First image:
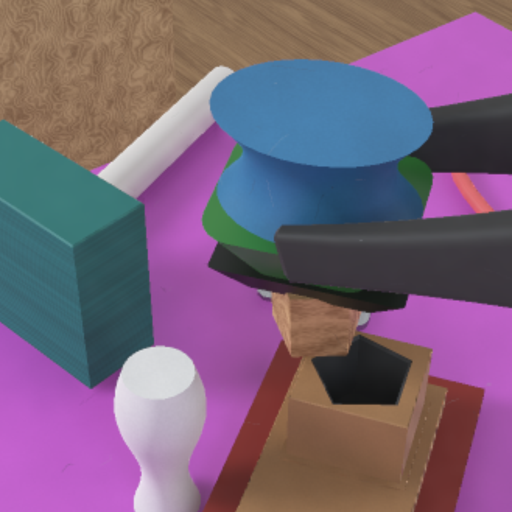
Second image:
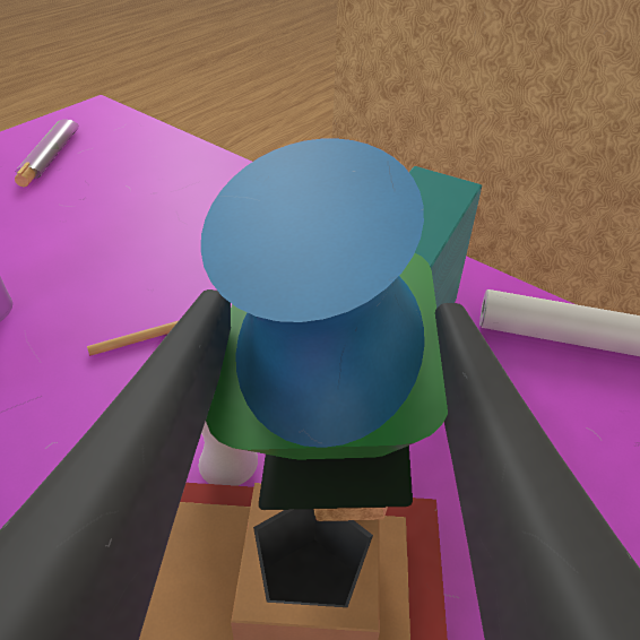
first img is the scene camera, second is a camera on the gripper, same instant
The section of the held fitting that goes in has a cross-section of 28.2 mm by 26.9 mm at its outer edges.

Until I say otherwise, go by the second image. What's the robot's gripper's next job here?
Tilt the held fitting's rear end 8° right, pivoting on its tip. Move the held fitting 9.1 mm left and 17.6 mm towards the camera. Then slide it straight in.
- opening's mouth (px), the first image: [362, 372]
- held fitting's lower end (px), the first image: [317, 327]
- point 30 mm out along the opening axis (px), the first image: [370, 300]
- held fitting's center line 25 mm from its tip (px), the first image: [318, 274]
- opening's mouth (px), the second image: [311, 550]
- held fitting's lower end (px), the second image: [351, 481]
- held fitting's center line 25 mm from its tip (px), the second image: [343, 425]
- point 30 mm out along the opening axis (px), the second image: [314, 487]
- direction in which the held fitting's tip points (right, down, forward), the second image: [0.09, 0.76, 0.64]
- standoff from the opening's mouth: 5.1 mm
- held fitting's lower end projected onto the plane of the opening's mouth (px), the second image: [350, 491]
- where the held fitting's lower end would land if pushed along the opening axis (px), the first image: [316, 338]
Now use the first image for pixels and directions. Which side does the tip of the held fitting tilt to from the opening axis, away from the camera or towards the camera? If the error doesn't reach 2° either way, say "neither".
away
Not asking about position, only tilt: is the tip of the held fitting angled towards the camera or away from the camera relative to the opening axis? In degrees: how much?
8° away
